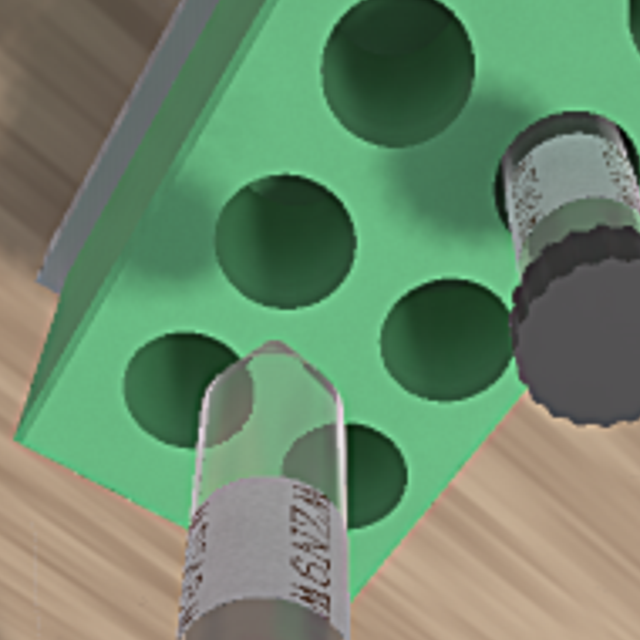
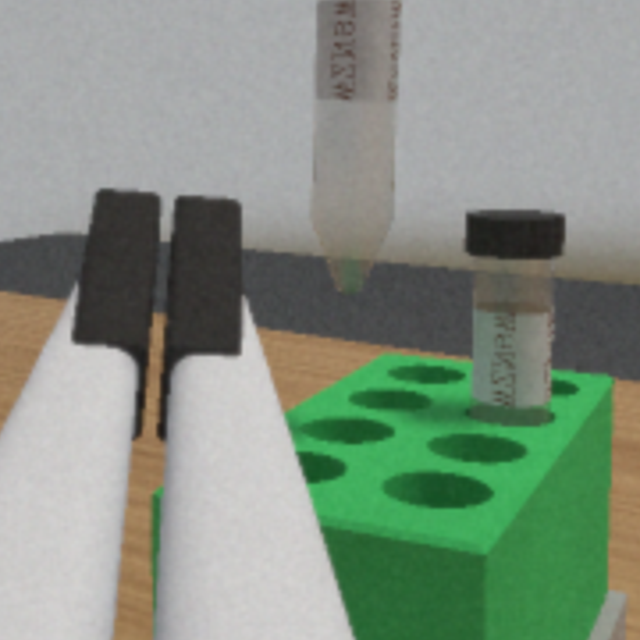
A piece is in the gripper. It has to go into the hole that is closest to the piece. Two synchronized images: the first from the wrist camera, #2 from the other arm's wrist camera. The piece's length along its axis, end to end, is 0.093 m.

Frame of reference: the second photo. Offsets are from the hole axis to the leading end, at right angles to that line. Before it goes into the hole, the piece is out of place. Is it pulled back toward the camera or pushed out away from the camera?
Pulled back
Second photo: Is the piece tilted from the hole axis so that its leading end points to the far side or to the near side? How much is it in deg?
0 degrees
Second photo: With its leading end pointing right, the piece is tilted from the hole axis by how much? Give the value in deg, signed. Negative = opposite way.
-1
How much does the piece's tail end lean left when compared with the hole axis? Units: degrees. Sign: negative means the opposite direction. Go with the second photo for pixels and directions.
-1
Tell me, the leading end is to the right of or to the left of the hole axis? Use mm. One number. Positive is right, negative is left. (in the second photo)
0
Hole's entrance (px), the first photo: (285,244)
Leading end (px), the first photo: (275,355)
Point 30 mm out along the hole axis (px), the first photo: (277,333)
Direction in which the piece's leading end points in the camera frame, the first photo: [0.01, -0.67, 0.74]
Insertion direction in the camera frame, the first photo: [0.03, -0.66, 0.75]
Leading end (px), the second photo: (349,292)
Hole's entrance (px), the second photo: (347,429)
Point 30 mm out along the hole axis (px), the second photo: (348,309)
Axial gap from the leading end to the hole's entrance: 34 mm
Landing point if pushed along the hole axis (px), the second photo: (348,431)
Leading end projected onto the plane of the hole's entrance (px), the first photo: (284,250)
